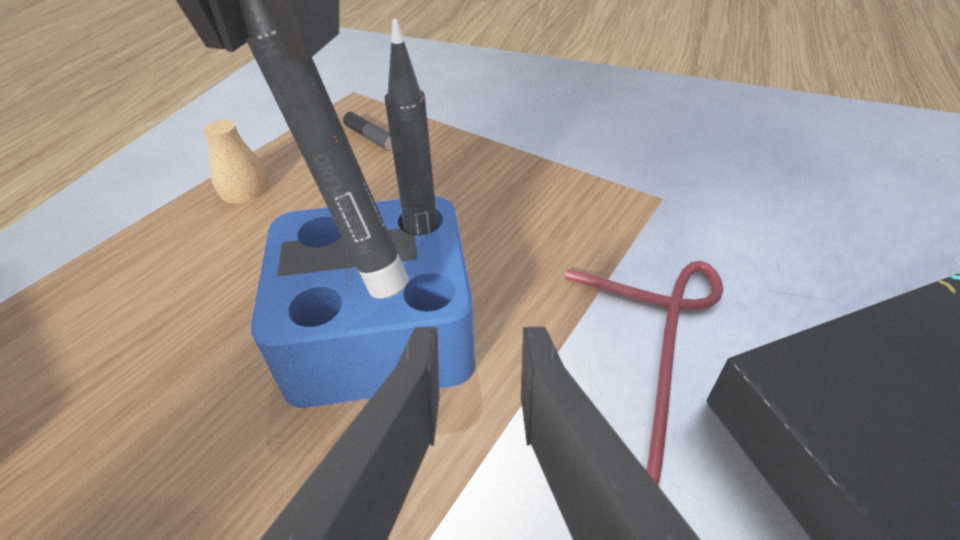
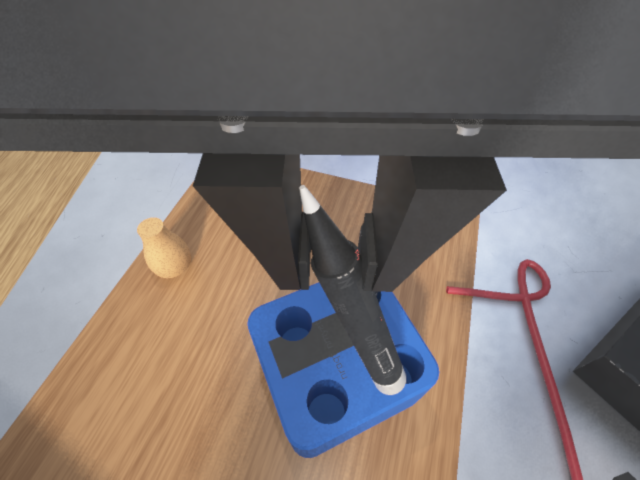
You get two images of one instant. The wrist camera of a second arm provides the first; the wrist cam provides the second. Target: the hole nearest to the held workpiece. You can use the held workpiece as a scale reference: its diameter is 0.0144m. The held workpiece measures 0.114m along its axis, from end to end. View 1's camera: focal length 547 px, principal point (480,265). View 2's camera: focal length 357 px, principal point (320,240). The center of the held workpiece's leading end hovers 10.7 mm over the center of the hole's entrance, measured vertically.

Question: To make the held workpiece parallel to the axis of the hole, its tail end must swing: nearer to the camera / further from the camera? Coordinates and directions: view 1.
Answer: Nearer

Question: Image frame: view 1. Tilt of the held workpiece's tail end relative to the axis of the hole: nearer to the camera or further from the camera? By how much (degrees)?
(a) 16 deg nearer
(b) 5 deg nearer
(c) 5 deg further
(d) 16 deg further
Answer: d

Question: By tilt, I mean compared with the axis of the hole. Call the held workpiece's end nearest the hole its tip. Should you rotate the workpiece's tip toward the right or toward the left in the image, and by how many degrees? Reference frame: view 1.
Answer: Toward the left, 12°

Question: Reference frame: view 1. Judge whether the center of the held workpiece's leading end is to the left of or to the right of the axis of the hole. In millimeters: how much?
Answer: Left, 13.6 mm

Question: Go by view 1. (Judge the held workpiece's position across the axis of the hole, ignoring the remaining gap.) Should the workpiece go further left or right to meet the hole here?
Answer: right

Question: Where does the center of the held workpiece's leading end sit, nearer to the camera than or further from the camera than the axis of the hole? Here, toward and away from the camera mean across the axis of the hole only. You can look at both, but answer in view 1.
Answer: Nearer

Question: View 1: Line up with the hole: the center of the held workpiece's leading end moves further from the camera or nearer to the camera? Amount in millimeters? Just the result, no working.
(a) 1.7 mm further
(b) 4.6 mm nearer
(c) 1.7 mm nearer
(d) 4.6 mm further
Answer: d

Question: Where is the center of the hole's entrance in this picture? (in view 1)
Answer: (429,291)

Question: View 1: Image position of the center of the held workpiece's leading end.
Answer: (390,287)

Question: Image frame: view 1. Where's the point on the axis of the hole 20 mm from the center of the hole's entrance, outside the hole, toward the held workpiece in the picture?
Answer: (424,253)

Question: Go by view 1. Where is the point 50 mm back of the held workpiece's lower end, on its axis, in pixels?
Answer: (329,157)

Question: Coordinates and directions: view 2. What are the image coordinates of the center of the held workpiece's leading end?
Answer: (390,379)

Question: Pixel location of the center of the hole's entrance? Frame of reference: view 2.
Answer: (404,363)

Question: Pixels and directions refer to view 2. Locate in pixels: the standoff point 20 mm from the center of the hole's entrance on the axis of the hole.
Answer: (413,349)

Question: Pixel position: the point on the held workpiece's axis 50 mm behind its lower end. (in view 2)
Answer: (364,323)

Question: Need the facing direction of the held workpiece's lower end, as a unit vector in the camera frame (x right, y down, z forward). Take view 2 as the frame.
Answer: [0.31, 0.66, 0.68]

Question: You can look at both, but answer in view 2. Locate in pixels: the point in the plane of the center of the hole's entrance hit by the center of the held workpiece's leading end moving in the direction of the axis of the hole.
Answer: (386,385)

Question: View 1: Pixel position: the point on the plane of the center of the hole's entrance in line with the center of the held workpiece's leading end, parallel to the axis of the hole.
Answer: (394,307)
